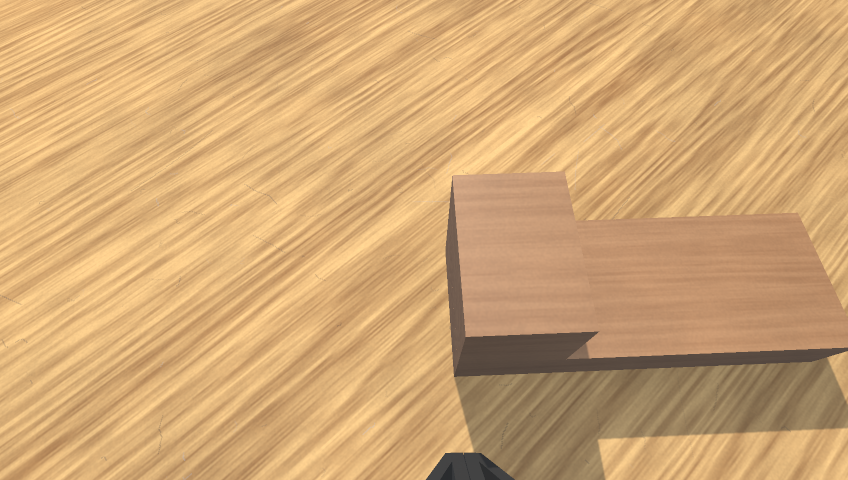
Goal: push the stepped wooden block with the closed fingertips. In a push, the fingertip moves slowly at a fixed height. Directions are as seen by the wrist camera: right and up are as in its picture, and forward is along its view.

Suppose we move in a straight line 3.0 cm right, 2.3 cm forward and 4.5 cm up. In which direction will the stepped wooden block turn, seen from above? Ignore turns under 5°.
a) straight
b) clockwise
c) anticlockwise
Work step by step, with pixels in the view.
The push goes from [463, 466] to [554, 281].
In the view, it goes mostly up.
The center of mass is at [599, 287]. Projected to the push's height, it's at [592, 294].
The push's line passes left of the center of mass.
Pushing up, left of the center of mass, turns it clockwise.
Answer: b

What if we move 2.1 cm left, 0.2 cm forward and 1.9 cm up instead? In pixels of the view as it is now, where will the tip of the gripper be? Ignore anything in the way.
[383, 390]

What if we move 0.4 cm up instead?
[463, 451]
